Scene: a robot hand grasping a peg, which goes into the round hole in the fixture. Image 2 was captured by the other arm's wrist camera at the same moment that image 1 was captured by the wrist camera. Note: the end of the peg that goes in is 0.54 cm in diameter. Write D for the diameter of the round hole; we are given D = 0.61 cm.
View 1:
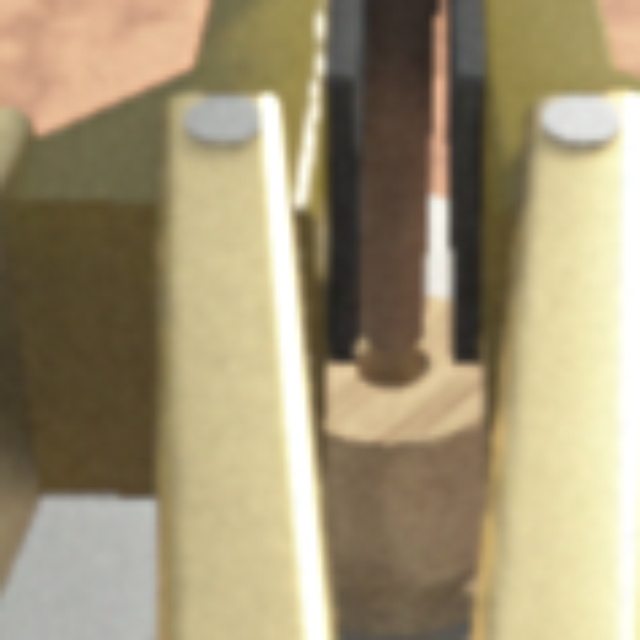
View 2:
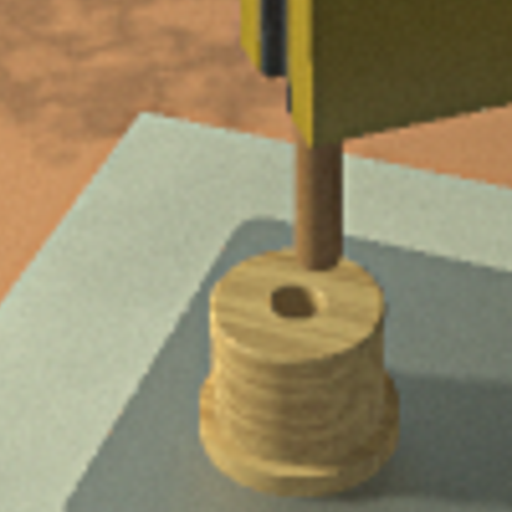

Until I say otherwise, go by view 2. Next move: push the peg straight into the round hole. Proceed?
No. Swing the peg's upper end 2.1° to the near side, pivoting on its lower end. Move the peg 2.6 mm left and 1.1 mm to the near side. Then push it straight in.
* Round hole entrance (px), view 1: (390, 363)
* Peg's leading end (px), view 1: (391, 330)
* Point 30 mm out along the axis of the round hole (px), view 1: (389, 59)
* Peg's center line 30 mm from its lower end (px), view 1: (402, 18)
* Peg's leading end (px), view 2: (318, 257)
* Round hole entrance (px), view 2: (297, 302)
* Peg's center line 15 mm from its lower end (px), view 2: (319, 151)
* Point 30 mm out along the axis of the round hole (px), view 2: (293, 93)
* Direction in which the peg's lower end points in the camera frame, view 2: [0.04, 0.84, 0.54]
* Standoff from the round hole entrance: 5.8 mm
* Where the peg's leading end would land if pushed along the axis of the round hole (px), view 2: (318, 295)
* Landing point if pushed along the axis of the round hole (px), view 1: (391, 385)
